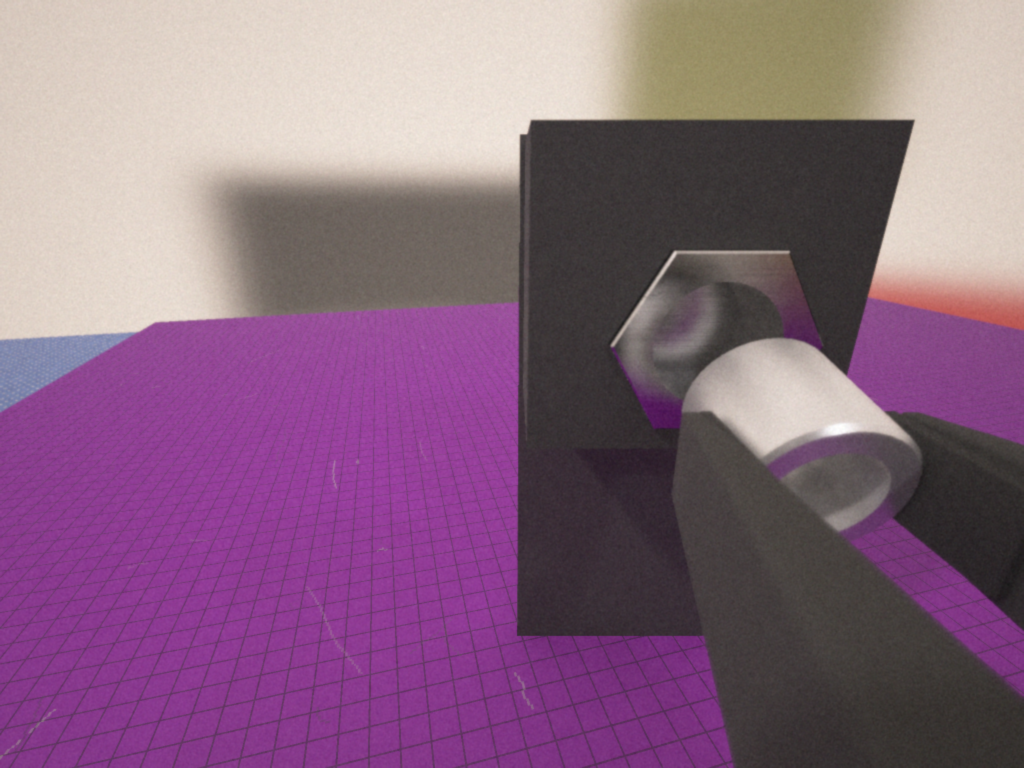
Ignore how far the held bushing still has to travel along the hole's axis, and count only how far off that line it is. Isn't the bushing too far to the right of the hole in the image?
Yes

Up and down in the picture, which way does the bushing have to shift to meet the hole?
Up

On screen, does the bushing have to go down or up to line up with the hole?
Up

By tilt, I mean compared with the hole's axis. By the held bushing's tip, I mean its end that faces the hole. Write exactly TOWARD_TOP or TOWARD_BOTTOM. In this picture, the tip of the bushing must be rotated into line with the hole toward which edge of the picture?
TOWARD_BOTTOM

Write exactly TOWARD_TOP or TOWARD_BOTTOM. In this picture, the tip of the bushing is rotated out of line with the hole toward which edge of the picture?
TOWARD_TOP

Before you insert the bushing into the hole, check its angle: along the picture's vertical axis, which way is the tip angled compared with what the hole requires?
Up
